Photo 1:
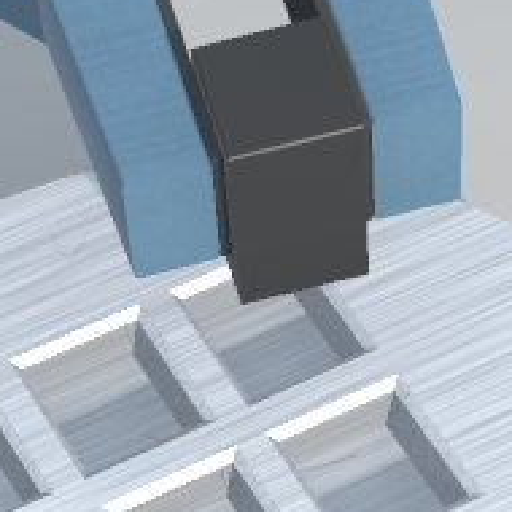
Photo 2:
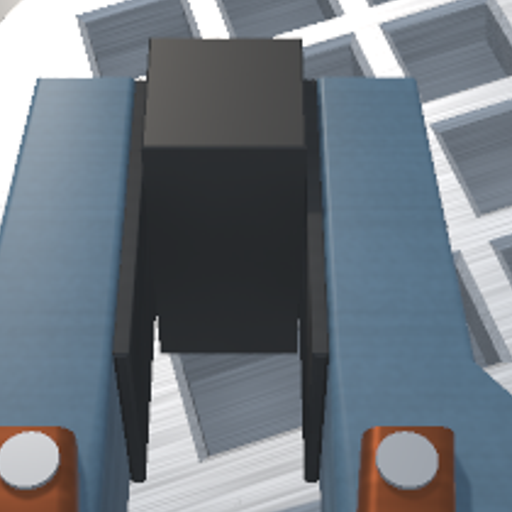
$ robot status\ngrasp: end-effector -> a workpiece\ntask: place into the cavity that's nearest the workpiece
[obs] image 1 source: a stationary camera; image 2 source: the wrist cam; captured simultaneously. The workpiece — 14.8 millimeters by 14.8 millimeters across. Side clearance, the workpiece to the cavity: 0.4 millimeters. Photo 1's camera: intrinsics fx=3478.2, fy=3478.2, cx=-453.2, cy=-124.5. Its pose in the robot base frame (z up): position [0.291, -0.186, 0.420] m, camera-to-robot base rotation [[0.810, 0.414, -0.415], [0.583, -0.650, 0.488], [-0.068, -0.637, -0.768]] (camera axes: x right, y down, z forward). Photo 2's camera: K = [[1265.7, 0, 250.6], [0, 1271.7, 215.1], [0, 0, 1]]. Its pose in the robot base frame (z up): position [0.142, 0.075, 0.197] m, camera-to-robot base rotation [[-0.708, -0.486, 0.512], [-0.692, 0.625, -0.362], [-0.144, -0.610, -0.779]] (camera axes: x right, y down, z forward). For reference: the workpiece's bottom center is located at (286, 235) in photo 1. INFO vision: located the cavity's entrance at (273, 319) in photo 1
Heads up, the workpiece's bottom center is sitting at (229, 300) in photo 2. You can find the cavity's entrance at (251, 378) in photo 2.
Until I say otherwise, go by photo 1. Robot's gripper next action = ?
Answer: Tilt the workpiece's top 7° right and 6° away from the camera, pivoting on its bottom. Turn it 15° counterclockwise, as seen from its top. Then slide it straight in.
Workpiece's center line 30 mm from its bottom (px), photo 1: (277, 98)
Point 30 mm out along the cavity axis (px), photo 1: (298, 174)
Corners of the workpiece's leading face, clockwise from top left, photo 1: (206, 197), (330, 166), (369, 274), (241, 306)
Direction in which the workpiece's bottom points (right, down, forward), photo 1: [0.20, 0.57, 0.79]
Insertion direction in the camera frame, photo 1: [0.07, 0.64, 0.77]
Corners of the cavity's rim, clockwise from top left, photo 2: (176, 347), (293, 309), (330, 412), (206, 452)
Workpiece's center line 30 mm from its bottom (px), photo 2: (225, 108)
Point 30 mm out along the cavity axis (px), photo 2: (210, 231)
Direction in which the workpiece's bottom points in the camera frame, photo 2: [0.00, 0.65, 0.76]
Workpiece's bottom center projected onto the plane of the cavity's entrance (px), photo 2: (251, 380)
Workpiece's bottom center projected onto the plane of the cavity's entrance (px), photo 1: (272, 317)
